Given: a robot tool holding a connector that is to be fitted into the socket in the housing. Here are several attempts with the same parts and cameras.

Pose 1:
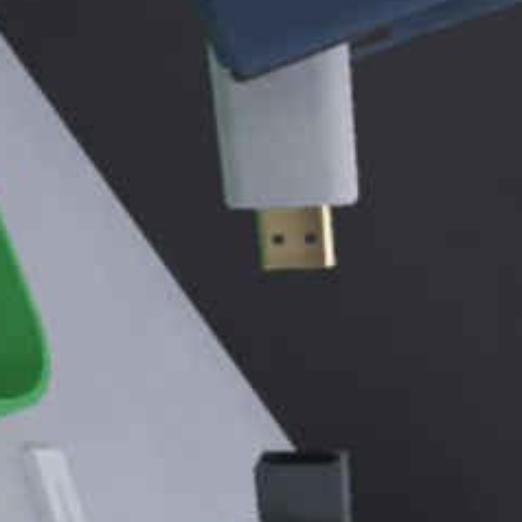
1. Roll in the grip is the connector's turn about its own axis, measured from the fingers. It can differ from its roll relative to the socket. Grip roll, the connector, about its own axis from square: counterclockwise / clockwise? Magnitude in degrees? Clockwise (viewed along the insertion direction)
0°
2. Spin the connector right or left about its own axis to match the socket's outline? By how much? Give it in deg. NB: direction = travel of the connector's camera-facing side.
0°
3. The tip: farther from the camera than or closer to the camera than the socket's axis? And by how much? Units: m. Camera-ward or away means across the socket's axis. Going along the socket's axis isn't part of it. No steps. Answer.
Closer, 0.0049 m
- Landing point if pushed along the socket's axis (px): (312, 473)

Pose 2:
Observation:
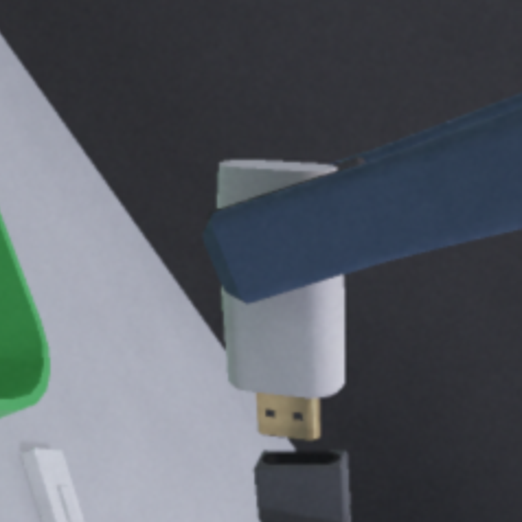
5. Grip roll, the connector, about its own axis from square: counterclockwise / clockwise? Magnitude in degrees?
Clockwise, 11°
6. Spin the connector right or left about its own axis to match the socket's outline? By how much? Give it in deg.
Right, 11°
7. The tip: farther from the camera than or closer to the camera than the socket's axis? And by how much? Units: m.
Closer, 0.0010 m
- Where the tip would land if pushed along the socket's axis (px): (290, 462)

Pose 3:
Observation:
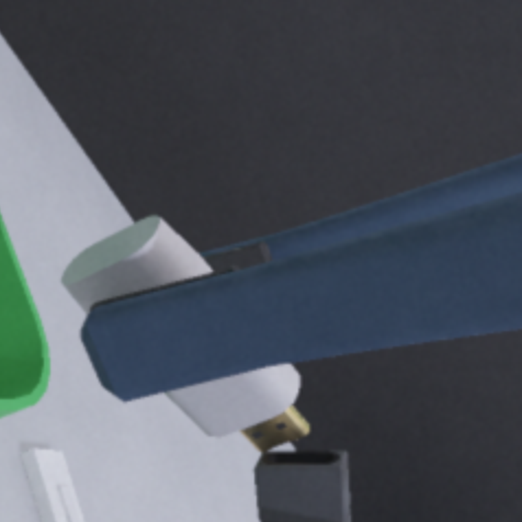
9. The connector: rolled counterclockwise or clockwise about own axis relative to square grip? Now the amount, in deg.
Clockwise, 9°
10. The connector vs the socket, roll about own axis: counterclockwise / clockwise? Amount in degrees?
Clockwise, 3°
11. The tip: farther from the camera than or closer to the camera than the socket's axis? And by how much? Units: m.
Farther, 0.0023 m
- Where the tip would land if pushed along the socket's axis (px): (285, 452)

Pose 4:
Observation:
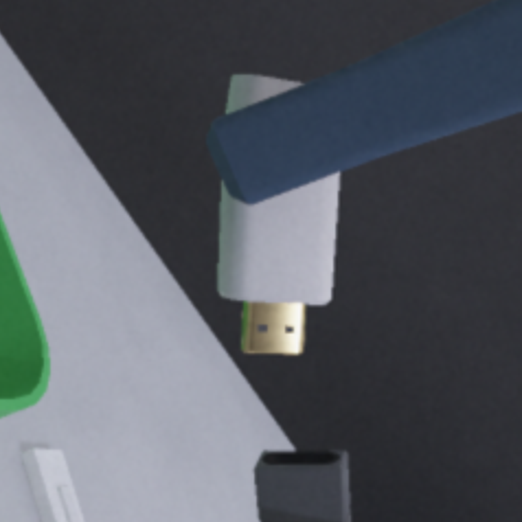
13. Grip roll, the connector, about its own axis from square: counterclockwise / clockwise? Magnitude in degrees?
Counterclockwise, 27°
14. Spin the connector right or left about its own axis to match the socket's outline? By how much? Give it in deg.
Left, 27°
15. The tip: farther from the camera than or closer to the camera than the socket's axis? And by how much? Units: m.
Farther, 0.0068 m
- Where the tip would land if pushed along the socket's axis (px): (279, 439)

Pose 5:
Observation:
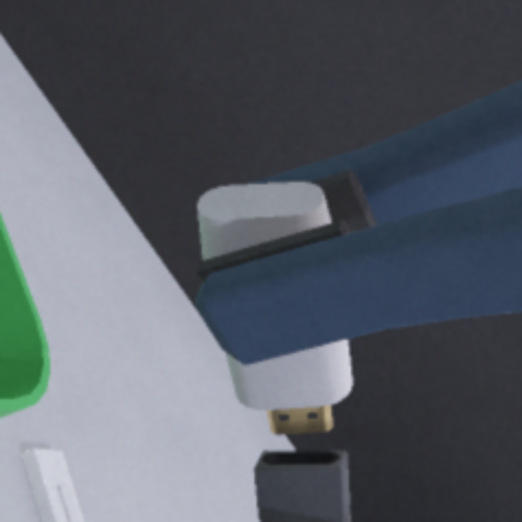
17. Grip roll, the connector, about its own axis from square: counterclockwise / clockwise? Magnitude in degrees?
Counterclockwise, 6°
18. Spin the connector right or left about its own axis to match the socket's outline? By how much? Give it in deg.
Left, 6°
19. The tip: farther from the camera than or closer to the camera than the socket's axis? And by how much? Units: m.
Farther, 0.0019 m
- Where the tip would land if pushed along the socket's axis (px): (303, 452)

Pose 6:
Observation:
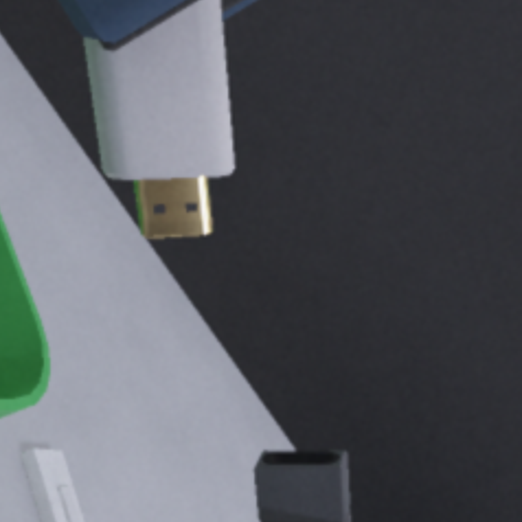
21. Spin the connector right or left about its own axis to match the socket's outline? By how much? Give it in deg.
Left, 24°
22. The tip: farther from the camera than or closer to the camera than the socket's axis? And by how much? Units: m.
Farther, 0.0038 m
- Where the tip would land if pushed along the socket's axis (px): (204, 455)

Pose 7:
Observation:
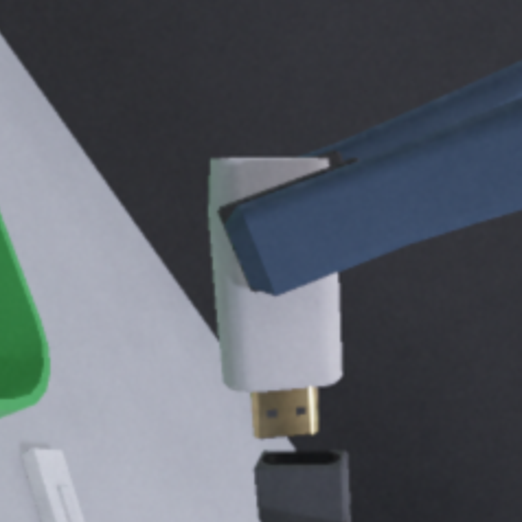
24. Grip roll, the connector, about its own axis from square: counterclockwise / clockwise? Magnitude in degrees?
0°
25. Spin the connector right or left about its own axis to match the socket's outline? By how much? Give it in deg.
Left, 20°
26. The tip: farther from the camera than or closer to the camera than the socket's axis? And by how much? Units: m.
Closer, 0.0022 m
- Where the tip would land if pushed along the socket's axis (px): (288, 466)
